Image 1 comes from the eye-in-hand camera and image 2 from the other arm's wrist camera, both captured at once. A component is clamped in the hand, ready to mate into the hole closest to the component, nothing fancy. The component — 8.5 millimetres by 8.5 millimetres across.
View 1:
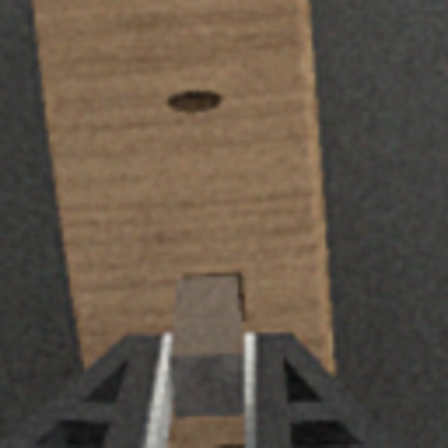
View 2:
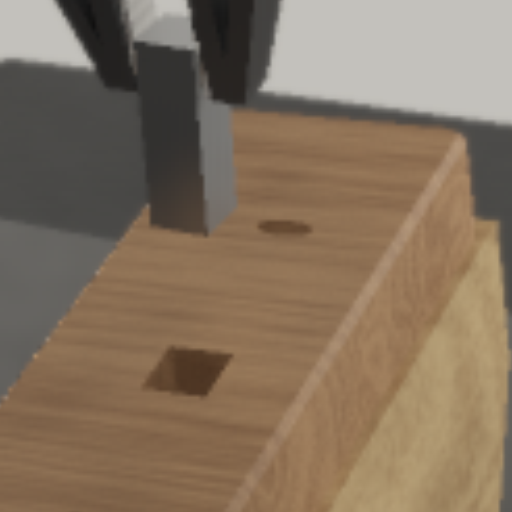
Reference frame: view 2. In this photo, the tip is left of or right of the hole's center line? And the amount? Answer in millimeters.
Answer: Right, 4.9 mm
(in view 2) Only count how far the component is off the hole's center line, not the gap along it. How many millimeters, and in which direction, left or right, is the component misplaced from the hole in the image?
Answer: 4.9 mm, right
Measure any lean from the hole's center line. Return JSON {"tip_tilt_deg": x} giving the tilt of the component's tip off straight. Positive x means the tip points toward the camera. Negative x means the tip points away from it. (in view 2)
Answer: {"tip_tilt_deg": 3}
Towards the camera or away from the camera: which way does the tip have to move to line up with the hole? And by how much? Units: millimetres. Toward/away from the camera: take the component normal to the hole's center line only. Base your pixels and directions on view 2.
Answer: Towards, 7.6 mm
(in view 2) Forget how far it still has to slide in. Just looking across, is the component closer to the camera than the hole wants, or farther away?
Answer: farther away
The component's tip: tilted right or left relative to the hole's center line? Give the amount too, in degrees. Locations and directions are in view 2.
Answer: Left, 6°
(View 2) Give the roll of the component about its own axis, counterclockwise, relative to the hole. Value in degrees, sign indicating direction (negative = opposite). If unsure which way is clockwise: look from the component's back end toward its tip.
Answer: -3
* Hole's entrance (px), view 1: (215, 298)
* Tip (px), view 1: (207, 303)
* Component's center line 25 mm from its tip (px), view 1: (209, 381)
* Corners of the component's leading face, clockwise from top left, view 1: (176, 277), (236, 275), (238, 329), (178, 330)
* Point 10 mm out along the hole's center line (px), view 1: (213, 327)
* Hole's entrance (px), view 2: (187, 371)
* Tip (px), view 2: (194, 216)
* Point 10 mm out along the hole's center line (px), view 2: (175, 310)
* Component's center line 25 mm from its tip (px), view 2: (179, 40)
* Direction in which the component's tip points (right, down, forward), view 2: [0.06, 0.79, 0.62]
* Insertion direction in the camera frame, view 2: [0.15, 0.73, 0.66]
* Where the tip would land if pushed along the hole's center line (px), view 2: (216, 332)
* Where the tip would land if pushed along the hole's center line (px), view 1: (211, 250)
